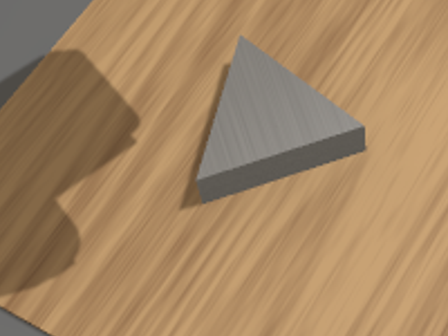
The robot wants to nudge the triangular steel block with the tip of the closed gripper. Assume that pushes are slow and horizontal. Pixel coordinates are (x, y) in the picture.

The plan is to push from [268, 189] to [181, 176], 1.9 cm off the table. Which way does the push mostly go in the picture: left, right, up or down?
left

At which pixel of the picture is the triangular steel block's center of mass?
[269, 124]

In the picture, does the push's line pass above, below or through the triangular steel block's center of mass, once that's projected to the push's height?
Below it

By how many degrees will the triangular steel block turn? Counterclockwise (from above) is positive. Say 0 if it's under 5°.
-16
